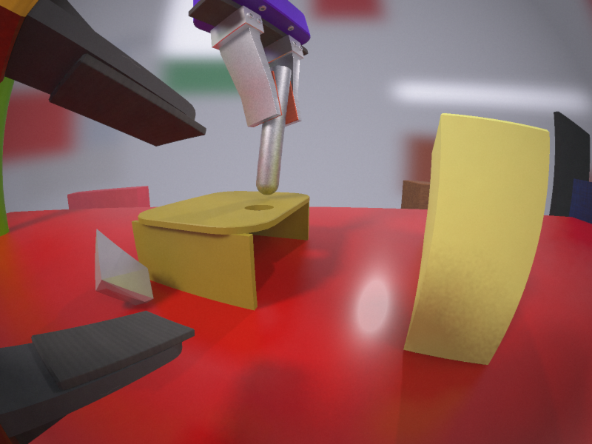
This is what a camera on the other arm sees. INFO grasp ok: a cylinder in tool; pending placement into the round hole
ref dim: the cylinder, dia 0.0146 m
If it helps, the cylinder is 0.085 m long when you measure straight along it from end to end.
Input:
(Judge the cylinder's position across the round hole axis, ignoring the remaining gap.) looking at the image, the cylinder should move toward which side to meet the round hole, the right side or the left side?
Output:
the left side
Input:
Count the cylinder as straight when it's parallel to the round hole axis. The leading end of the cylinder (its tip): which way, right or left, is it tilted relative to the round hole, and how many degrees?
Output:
Left, 5.9°
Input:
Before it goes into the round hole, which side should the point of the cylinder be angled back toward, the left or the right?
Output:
It should be angled back toward the right.
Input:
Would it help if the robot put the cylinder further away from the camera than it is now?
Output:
No
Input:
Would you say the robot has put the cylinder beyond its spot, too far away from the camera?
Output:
Yes
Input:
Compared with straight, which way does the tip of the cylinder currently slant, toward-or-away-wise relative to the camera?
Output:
Toward the camera
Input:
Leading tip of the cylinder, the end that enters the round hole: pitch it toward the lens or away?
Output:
Away
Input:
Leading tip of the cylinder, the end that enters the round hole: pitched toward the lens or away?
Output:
Toward the lens
